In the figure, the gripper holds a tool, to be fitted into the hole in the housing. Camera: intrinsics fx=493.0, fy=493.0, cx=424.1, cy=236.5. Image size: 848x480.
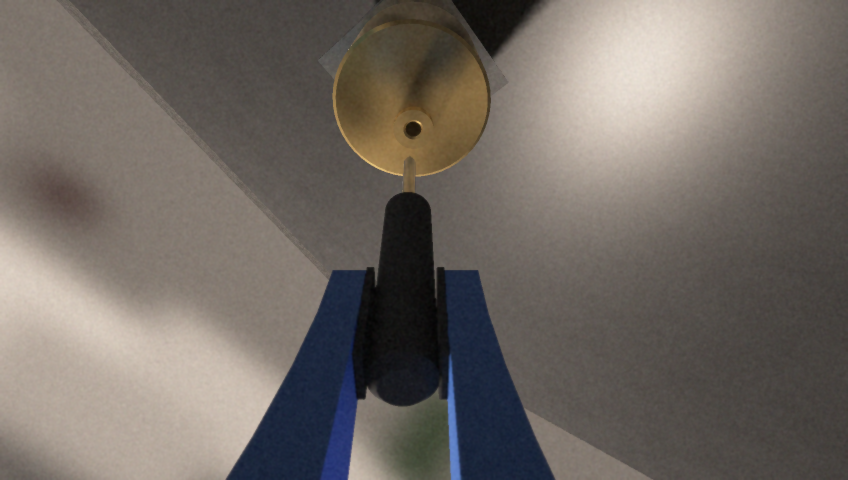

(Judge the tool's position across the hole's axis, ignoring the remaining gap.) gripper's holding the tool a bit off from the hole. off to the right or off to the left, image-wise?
to the left

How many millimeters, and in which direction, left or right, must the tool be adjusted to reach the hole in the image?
0.7 mm, right

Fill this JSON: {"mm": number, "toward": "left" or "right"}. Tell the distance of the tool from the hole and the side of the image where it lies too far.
{"mm": 0.7, "toward": "left"}

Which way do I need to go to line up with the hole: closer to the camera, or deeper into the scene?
Closer to the camera.
